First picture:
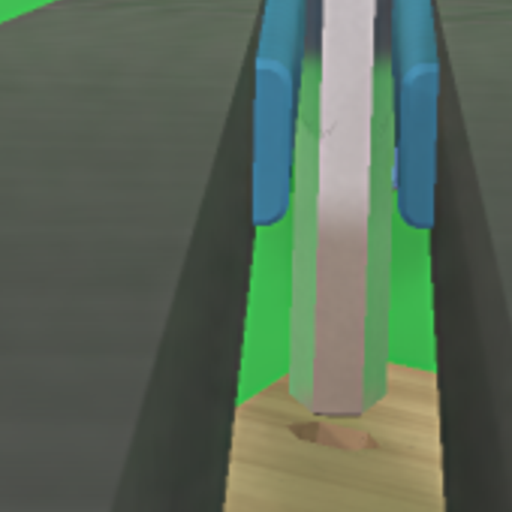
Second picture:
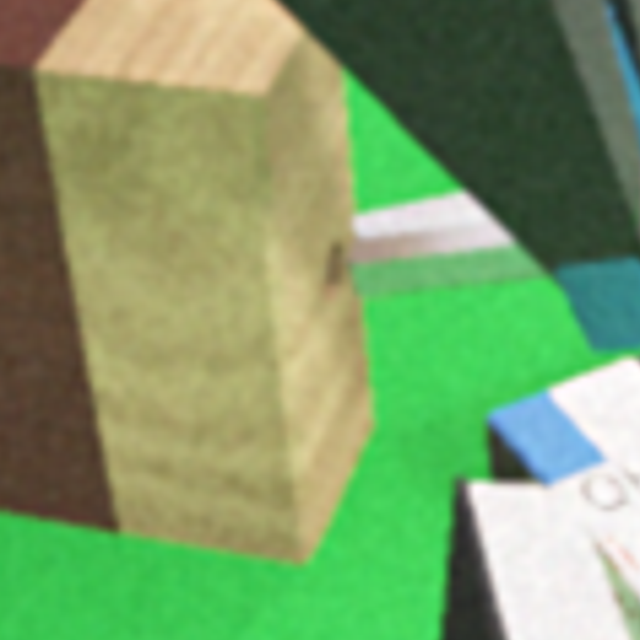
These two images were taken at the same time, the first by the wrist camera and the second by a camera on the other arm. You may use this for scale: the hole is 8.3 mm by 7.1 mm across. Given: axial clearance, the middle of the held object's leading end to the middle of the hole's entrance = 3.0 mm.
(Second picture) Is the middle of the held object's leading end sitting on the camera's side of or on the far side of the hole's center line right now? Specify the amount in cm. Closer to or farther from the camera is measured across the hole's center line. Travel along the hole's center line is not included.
Camera's side, 0.1 cm

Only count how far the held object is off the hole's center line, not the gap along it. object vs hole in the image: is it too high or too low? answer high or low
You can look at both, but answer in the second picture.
high

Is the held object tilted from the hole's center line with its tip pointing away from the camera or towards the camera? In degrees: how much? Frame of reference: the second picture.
Away, 5°

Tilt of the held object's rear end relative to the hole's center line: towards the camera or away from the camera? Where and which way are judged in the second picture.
Towards

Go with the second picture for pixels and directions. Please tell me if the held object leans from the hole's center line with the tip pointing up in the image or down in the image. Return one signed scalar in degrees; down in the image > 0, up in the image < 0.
14

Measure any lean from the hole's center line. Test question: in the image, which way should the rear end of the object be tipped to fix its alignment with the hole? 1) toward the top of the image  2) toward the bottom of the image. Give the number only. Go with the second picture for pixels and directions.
2

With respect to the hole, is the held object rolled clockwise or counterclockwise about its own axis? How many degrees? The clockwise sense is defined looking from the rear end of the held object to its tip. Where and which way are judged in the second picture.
Counterclockwise, 15°
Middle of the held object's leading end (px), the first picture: (337, 399)
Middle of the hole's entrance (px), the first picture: (333, 435)
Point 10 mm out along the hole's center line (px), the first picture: (355, 310)
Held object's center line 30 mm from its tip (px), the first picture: (348, 37)
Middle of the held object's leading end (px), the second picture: (357, 270)
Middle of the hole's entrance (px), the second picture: (333, 272)
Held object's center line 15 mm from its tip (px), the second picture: (479, 254)
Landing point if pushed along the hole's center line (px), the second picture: (333, 267)
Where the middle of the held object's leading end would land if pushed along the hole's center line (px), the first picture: (331, 438)
